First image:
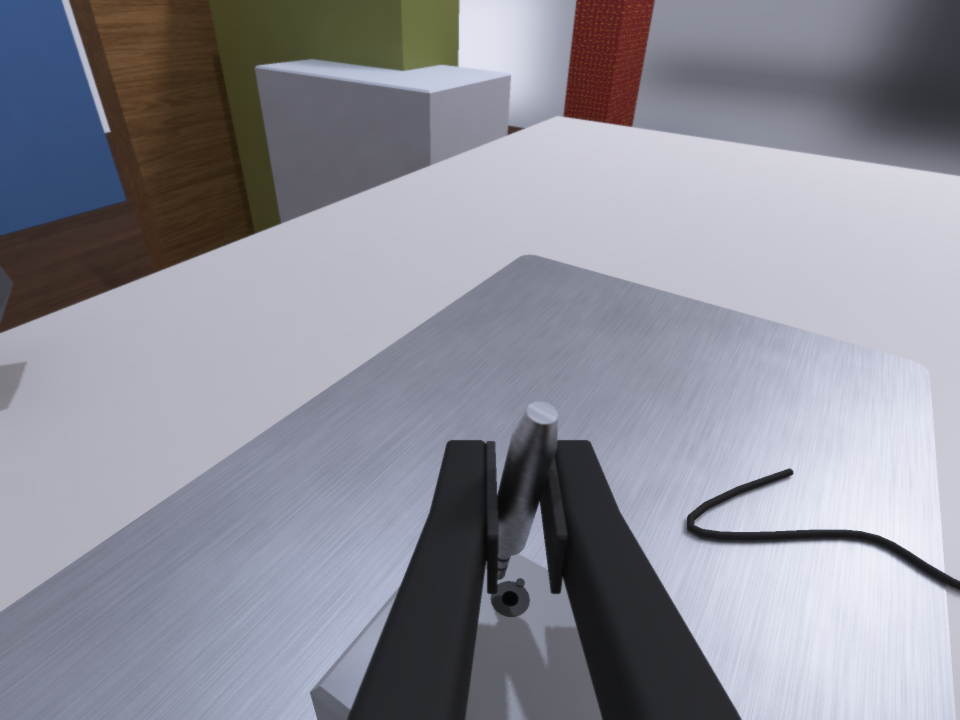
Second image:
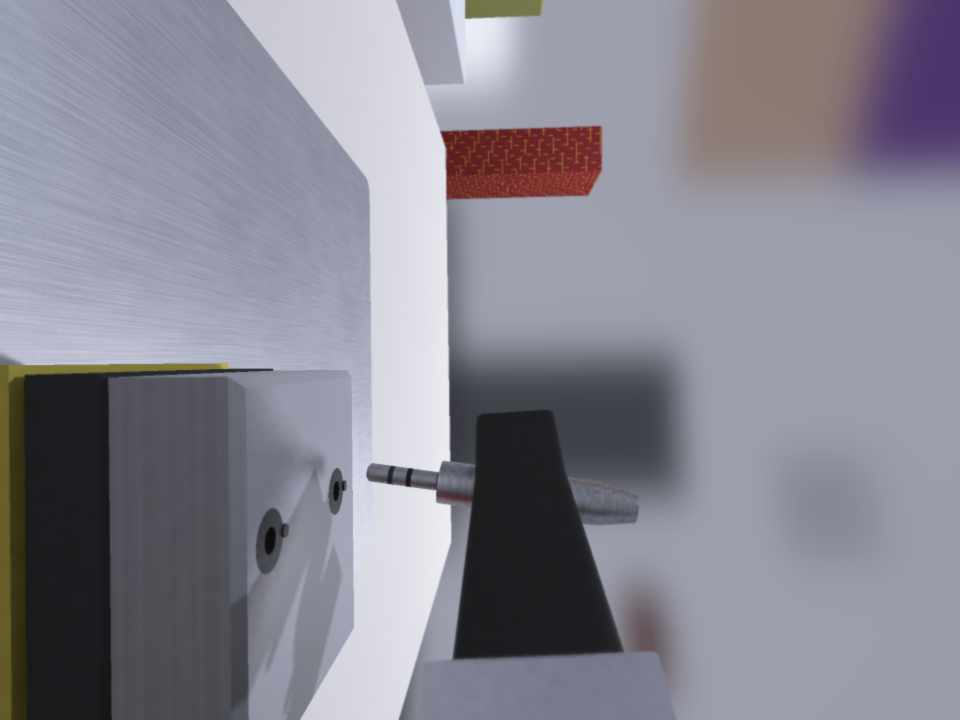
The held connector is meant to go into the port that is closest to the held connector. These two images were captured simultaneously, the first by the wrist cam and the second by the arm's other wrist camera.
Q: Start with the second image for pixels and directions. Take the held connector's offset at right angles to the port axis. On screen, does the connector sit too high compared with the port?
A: Yes

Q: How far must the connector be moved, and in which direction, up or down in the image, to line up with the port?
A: 4 mm down

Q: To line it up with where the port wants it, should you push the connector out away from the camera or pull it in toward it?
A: Push out

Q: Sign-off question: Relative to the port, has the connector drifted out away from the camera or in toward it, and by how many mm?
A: In toward the camera, 1 mm

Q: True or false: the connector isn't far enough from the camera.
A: True

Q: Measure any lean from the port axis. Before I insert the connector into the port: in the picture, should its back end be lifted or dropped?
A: Lifted

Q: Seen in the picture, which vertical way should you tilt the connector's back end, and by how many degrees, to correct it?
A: Up, 8°

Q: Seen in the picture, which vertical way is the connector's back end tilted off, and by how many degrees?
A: Down, 8°
